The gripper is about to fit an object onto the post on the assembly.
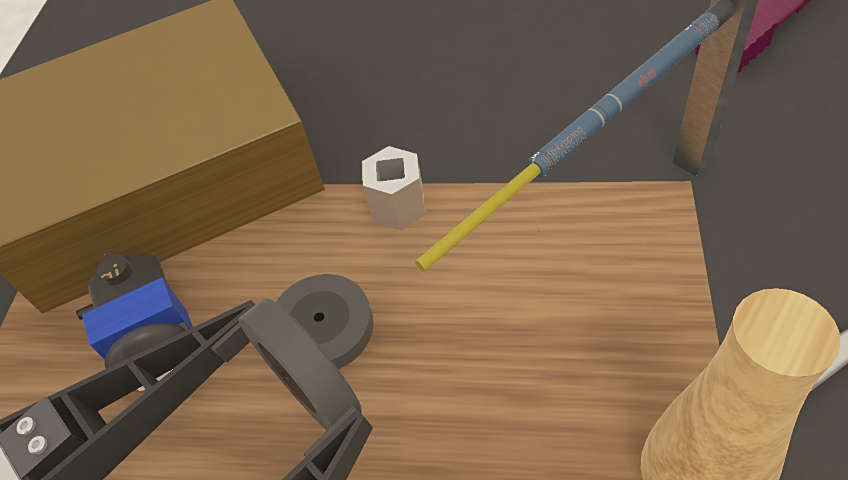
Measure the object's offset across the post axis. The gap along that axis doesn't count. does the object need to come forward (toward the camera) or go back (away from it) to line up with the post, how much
forward, 5 mm
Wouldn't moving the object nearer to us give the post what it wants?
Yes
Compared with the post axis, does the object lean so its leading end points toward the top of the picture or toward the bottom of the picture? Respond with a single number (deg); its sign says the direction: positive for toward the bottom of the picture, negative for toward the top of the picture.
0
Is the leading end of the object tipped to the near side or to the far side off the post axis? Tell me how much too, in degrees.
0 degrees
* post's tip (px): [419, 266]
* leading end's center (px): [313, 355]
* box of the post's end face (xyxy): [415, 260, 424, 271]
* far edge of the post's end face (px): [418, 267]
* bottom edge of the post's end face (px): [424, 271]
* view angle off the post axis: 72 degrees
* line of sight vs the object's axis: 82 degrees
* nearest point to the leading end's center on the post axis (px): [315, 354]
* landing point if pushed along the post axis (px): [415, 269]
